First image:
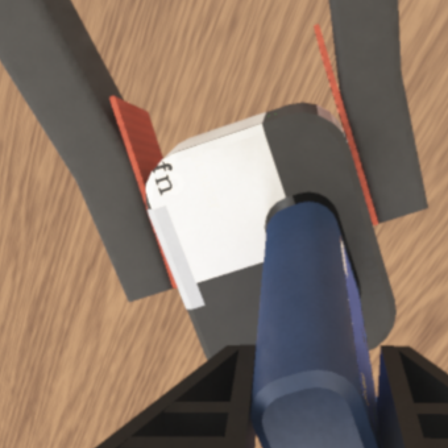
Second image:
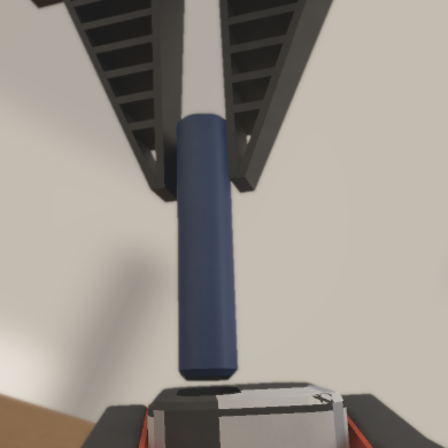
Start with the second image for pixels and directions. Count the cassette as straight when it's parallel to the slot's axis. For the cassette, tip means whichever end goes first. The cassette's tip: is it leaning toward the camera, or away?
toward

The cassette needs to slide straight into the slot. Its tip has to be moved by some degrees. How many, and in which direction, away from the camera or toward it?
6 degrees, away from the camera.

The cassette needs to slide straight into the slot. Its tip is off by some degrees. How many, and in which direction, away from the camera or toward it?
6 degrees, toward the camera.
